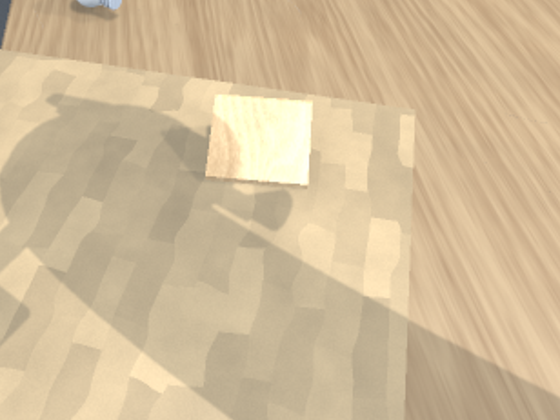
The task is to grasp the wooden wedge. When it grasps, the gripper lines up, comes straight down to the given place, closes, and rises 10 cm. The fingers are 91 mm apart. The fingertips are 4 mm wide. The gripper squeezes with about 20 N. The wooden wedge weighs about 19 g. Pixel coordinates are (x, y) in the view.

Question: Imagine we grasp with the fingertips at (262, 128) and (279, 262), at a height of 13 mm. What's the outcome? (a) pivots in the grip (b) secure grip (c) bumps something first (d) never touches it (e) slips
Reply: c
